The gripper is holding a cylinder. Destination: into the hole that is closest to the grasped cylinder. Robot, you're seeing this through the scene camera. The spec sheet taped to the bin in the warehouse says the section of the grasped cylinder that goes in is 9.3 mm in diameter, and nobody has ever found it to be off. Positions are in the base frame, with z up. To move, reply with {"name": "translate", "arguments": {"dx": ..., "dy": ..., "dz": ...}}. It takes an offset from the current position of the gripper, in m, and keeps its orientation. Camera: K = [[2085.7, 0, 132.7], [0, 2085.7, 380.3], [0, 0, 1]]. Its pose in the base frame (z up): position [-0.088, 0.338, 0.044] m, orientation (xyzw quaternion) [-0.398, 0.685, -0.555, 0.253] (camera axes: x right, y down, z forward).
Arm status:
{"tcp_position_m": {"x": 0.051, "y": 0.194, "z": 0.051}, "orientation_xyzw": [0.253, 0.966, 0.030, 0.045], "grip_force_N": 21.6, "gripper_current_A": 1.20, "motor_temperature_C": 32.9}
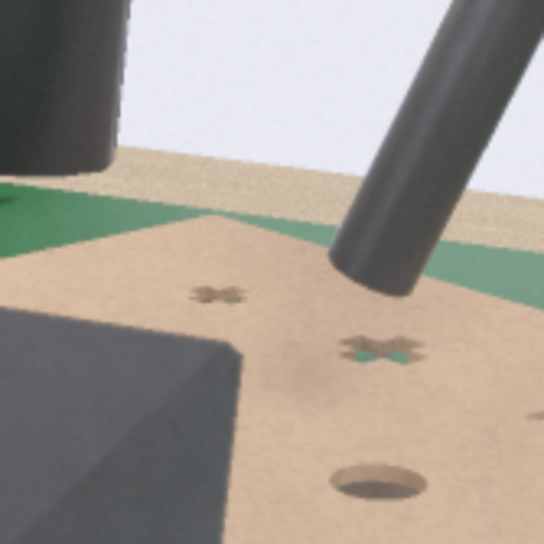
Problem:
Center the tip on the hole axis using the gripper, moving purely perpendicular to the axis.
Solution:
{"name": "translate", "arguments": {"dx": -0.007, "dy": 0.003, "dz": 0.000}}
